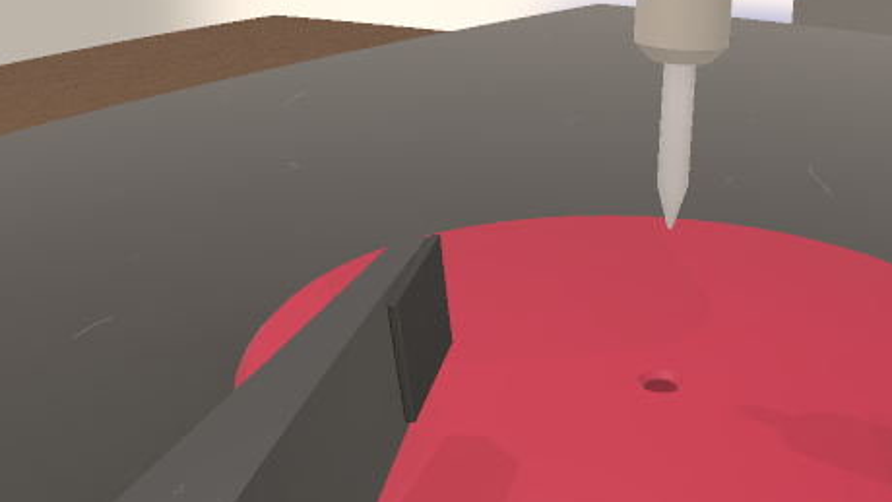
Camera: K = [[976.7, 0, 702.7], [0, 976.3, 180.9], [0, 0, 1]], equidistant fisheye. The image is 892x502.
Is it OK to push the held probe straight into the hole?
Yes. It's lined up and straight, so push it straight in.

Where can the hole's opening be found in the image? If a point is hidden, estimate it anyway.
(660, 381)

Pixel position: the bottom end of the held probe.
(669, 228)

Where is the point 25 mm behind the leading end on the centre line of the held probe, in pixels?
(682, 25)

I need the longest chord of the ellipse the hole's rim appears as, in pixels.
34 px

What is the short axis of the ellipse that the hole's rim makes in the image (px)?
16 px

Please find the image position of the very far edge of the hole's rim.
(661, 373)

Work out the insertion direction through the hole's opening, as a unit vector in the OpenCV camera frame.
[-0.07, 0.96, 0.28]

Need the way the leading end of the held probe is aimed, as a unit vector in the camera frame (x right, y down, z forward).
[-0.07, 0.96, 0.28]

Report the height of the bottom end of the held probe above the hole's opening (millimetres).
21.3 mm

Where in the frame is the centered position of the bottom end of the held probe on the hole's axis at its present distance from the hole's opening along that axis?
(669, 228)

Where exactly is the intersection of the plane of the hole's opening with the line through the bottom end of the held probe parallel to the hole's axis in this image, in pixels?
(660, 381)

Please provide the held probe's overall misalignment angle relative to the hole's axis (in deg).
0°
